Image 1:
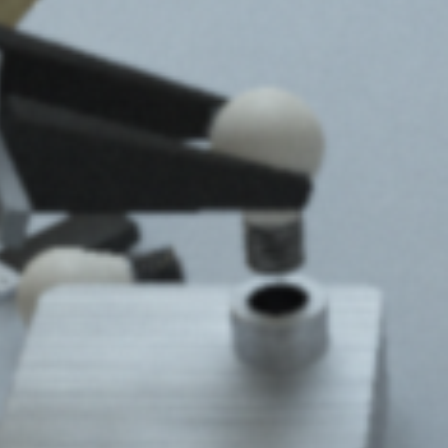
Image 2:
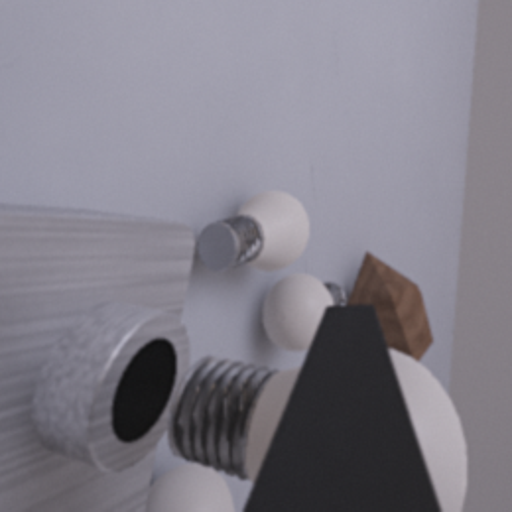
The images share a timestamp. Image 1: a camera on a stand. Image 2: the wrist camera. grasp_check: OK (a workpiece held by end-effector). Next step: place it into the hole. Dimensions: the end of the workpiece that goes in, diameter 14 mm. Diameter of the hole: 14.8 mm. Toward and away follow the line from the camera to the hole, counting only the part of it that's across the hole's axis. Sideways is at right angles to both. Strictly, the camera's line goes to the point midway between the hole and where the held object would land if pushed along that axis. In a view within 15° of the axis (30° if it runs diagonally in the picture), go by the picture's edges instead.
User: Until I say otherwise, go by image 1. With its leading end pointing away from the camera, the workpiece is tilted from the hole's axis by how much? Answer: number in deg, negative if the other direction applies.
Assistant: 0
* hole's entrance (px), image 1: (278,299)
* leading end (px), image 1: (275,263)
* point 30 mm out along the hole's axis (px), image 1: (269,184)
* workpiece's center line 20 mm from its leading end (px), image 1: (270,185)
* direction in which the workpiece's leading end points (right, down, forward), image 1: [0.10, 0.86, 0.50]
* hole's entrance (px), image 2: (146,388)
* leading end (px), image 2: (195,404)
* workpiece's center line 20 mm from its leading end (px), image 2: (309,435)
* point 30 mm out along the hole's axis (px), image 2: (309,435)
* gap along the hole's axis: 9.8 mm
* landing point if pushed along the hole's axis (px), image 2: (147,390)
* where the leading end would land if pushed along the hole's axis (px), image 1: (278,300)
